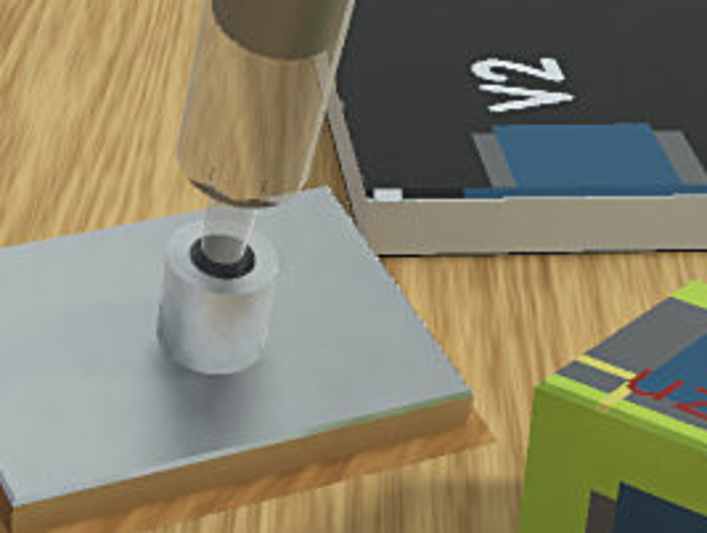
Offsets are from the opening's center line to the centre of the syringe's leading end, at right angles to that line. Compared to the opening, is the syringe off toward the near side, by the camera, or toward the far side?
Toward the near side, 1 mm.
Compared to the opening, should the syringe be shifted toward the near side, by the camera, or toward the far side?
Toward the far side, 1 mm.
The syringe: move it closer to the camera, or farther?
Farther
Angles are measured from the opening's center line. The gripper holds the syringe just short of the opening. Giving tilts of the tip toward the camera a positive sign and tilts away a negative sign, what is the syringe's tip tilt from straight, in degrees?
-8°
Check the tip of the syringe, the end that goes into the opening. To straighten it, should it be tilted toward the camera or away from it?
Toward the camera
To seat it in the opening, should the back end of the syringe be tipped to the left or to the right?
left
